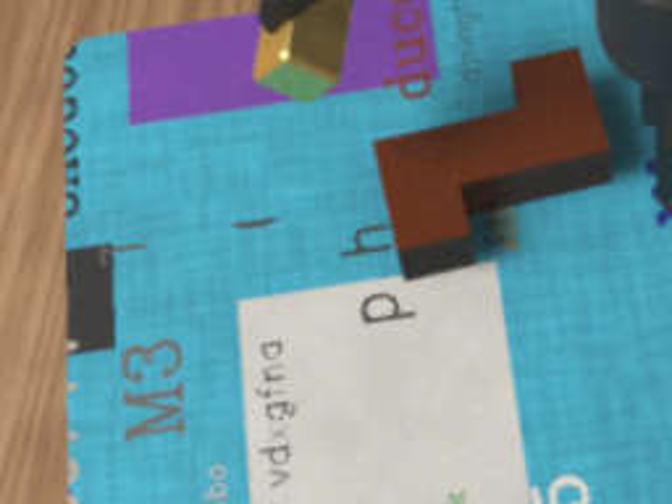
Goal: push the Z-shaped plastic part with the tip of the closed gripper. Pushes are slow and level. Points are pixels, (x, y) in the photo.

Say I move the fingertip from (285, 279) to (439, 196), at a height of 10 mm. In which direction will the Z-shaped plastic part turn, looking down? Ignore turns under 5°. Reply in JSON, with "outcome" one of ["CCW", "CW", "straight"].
{"outcome": "straight"}
